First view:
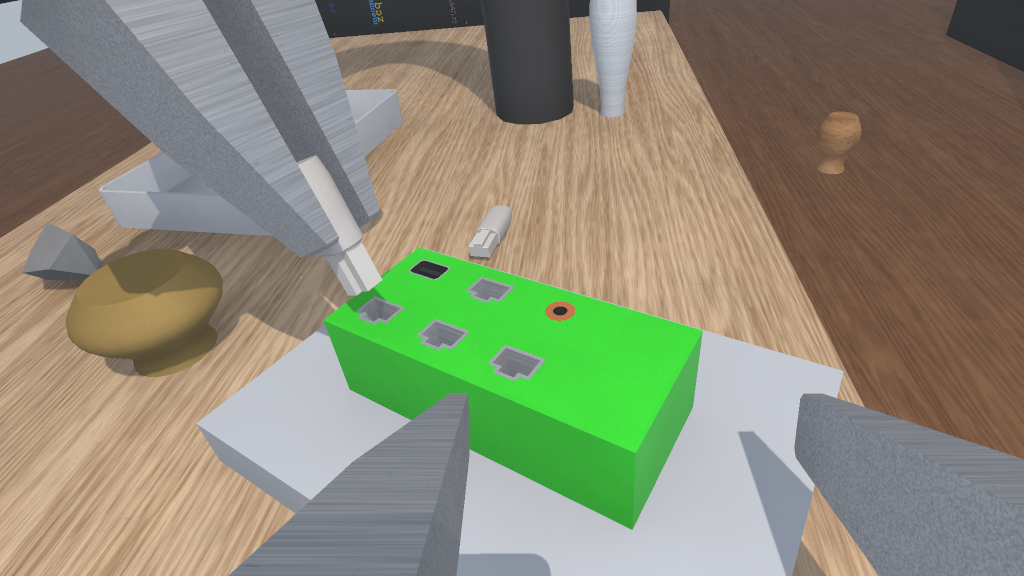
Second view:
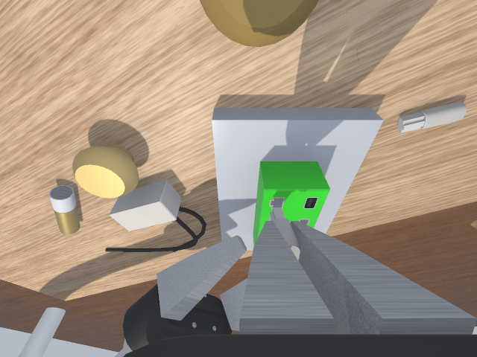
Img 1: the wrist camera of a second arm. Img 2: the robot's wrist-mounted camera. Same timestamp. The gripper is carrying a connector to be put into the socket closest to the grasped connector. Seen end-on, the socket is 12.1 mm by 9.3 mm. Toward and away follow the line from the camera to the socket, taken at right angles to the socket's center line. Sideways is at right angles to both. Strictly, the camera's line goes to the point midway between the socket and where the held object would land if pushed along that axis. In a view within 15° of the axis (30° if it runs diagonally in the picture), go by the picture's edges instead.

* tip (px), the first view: (365, 286)
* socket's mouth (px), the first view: (380, 309)
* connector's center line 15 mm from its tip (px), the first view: (342, 246)
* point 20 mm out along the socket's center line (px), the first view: (365, 261)
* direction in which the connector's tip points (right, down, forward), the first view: [0.38, 0.85, 0.38]
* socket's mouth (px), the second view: (278, 203)
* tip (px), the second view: (276, 214)
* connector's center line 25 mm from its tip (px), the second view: (283, 235)
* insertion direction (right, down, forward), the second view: [0.00, -0.68, 0.74]
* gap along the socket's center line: 11.7 mm
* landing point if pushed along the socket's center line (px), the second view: (274, 203)
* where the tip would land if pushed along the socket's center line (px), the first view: (373, 314)
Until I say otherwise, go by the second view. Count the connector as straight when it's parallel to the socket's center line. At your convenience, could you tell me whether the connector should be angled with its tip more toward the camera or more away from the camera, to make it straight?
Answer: Toward
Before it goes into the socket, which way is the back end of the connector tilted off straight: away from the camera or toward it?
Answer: The back end is tilted 19° toward the camera.
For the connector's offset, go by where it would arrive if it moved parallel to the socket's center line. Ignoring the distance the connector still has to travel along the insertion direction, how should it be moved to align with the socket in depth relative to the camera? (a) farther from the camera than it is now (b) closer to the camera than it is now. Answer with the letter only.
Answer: a
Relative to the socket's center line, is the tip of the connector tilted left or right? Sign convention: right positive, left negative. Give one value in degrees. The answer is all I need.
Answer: -5
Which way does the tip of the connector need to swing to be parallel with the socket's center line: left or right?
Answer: right
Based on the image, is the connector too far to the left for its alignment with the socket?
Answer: Yes
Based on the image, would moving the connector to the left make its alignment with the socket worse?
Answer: Yes
